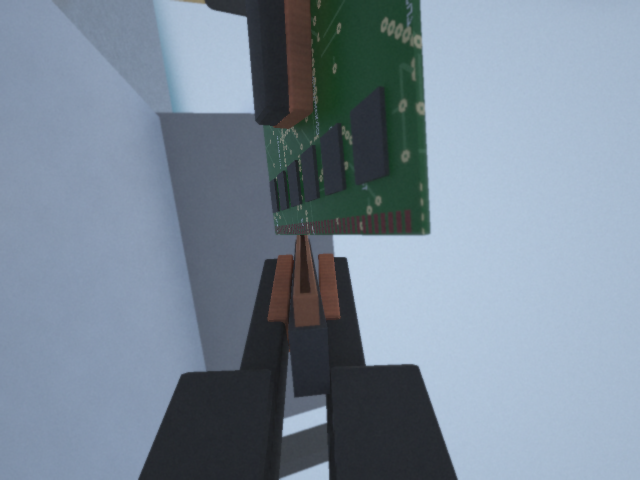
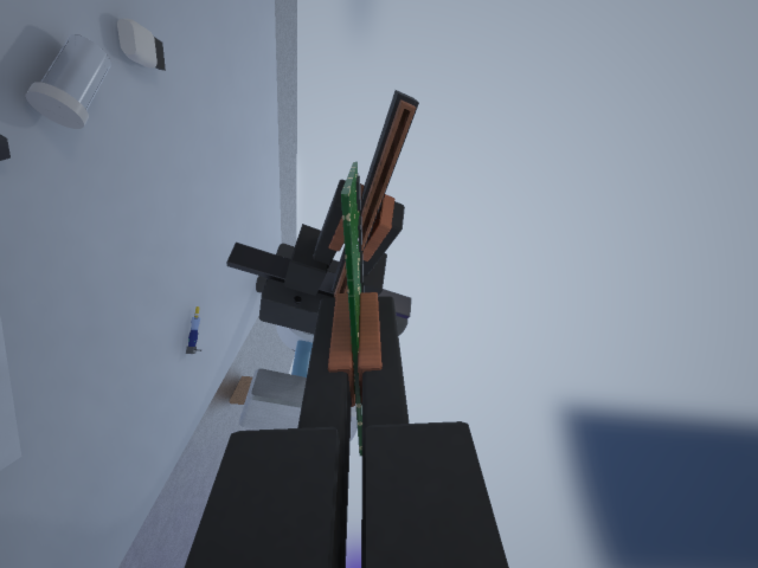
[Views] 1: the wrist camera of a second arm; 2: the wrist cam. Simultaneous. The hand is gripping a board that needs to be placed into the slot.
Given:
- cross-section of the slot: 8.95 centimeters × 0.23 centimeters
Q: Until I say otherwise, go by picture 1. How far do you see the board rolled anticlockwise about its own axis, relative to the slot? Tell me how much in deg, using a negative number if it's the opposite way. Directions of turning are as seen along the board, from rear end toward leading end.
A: 20

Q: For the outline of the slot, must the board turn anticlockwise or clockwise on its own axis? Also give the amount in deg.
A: clockwise, 20 degrees

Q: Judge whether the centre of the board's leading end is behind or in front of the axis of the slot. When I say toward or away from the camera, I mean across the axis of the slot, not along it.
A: in front

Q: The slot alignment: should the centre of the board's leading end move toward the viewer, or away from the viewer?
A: away

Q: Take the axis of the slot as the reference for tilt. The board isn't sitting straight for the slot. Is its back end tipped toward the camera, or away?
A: Away
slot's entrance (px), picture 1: (302, 245)
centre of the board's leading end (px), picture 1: (312, 234)
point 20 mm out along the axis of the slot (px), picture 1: (299, 193)
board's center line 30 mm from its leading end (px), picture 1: (302, 134)
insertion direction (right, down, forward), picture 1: [0.05, 0.97, 0.25]
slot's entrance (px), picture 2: (366, 224)
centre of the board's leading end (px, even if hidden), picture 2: (360, 269)
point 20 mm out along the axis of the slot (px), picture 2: (365, 247)
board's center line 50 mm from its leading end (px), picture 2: (356, 339)
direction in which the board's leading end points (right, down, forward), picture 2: [-0.04, -0.51, 0.86]
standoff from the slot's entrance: 7.5 mm
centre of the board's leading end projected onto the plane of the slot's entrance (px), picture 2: (360, 260)
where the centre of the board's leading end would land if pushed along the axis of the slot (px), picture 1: (313, 257)
